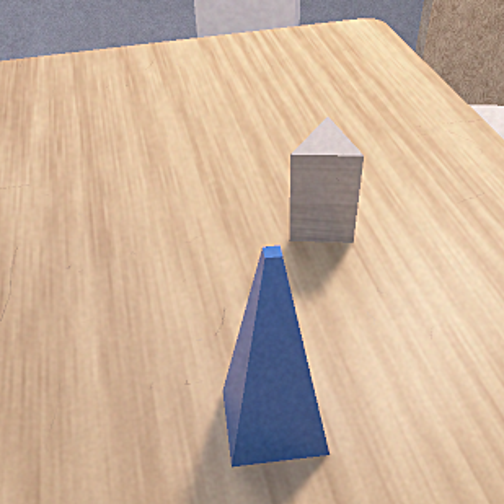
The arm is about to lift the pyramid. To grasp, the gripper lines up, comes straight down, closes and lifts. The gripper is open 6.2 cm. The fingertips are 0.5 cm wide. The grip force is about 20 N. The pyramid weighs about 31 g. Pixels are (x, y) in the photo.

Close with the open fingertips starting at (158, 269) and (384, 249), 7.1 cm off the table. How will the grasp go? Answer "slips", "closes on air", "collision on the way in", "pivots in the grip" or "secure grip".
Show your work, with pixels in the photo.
Way in: clear.
The fingers overlap it by 0.4 cm from their tips.
Width at the pads: 0.6 cm
Once gripped, the pads press on it about 10° from head-on.
Weight: about 31 g
Center of mass: (273, 382), 0.2 cm horizontally from the middle of where it's gripped
The pads can hold that.
Answer: secure grip
